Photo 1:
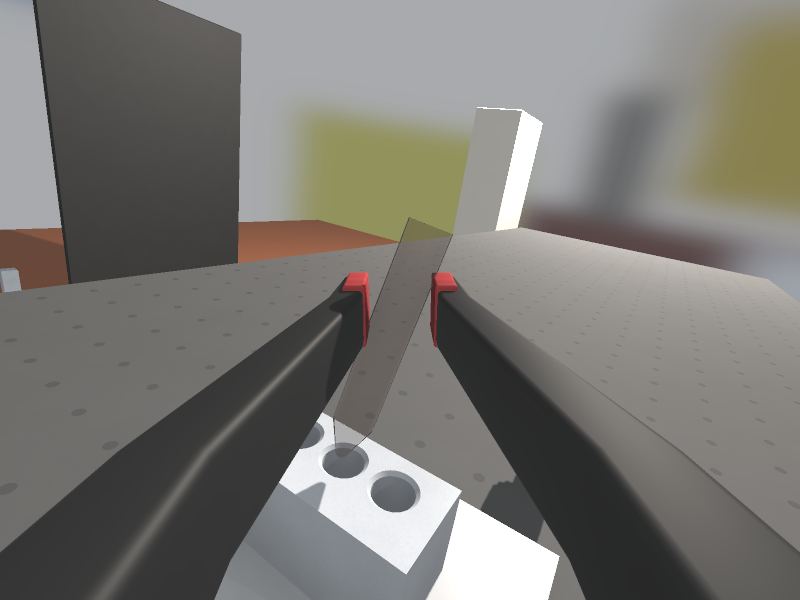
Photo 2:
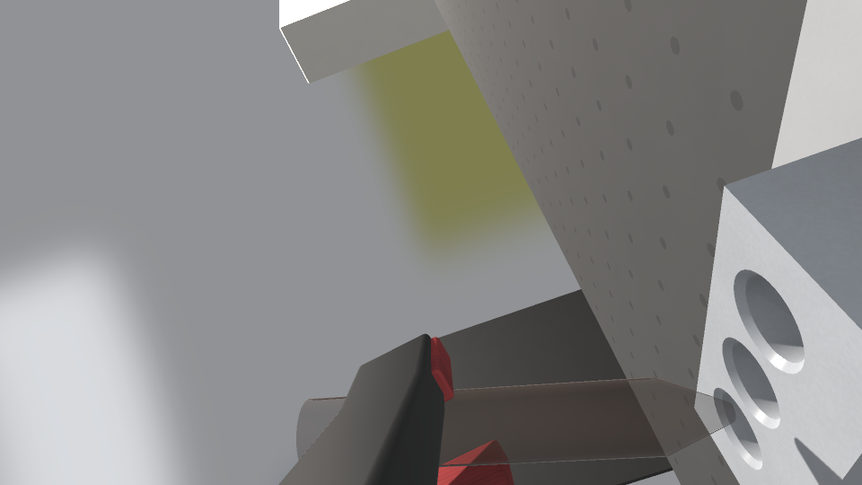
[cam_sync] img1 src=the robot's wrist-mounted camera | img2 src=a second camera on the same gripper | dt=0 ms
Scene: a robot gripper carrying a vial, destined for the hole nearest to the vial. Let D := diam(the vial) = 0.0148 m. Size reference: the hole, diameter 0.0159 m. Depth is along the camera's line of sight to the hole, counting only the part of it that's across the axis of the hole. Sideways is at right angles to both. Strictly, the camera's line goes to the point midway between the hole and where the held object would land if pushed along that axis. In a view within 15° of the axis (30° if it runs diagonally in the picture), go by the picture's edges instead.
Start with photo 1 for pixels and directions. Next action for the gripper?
Tilt the vial's tail end 13° left and 5° toward the camera, pivoting on its leading end. Move the vial 1 mm right and 5 mm away from the camera. Then guide it straight in.
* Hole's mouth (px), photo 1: (343, 459)
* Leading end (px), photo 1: (340, 454)
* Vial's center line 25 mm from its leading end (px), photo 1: (365, 392)
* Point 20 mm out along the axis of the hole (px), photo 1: (349, 413)
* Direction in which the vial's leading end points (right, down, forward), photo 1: [-0.36, 0.91, 0.20]
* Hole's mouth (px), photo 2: (749, 381)
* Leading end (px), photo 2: (731, 412)
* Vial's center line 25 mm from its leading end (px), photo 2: (598, 419)
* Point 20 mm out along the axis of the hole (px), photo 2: (652, 412)
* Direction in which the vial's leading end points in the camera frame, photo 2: [0.99, -0.10, -0.12]
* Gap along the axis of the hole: 7 mm
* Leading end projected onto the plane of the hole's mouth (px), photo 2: (767, 400)
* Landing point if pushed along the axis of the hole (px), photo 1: (338, 470)
